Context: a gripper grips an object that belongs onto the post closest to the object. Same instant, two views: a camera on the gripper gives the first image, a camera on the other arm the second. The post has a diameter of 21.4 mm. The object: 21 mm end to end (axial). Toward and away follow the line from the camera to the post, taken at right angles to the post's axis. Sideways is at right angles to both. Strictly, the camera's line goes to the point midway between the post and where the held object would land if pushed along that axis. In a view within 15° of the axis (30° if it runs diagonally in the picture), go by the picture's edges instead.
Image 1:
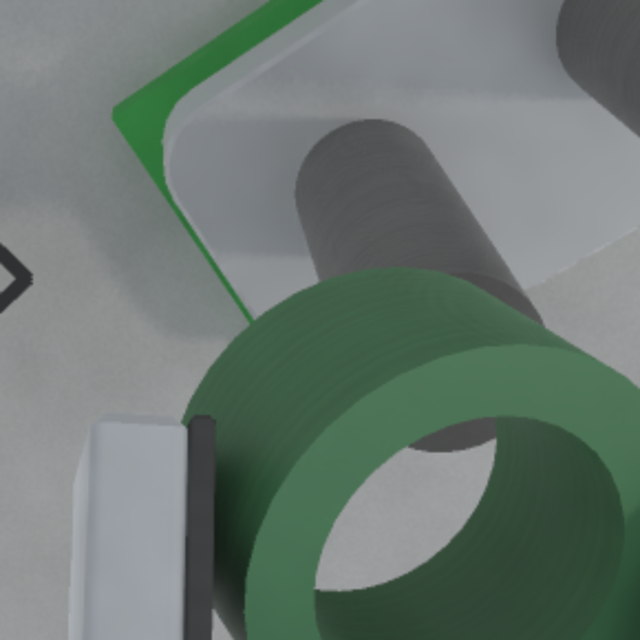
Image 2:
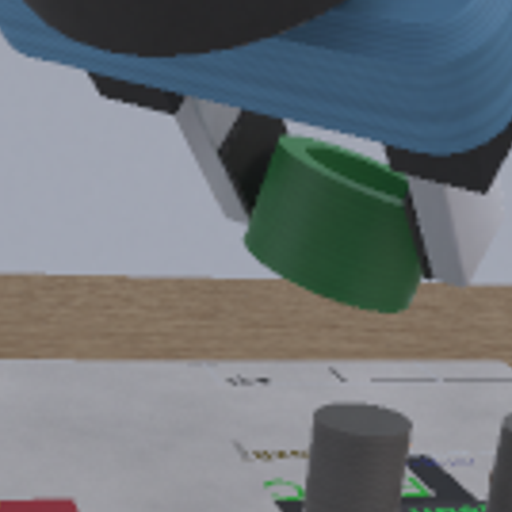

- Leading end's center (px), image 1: (363, 464)
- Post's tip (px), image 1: (449, 365)
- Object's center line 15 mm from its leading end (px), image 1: (436, 535)
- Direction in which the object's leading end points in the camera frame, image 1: [-0.20, -0.40, 0.89]
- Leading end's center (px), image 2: (327, 271)
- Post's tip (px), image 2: (363, 418)
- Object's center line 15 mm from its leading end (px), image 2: (354, 203)
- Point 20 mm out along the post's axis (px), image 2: (375, 327)
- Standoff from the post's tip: 28.8 mm
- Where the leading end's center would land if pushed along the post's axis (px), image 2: (311, 402)
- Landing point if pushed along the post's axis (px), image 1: (328, 346)
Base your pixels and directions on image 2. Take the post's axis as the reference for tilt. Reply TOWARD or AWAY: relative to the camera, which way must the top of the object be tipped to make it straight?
AWAY
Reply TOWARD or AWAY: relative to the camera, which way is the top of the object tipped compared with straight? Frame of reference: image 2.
TOWARD
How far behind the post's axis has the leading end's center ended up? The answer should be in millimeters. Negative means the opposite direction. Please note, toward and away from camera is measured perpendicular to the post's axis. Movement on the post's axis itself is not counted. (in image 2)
6.9
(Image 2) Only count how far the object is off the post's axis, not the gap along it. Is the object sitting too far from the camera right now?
Yes
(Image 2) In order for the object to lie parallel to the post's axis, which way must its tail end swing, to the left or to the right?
Left
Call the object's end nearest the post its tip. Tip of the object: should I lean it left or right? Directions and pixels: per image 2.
Right.
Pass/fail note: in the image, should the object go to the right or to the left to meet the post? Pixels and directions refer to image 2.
To the right
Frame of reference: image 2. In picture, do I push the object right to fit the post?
Yes
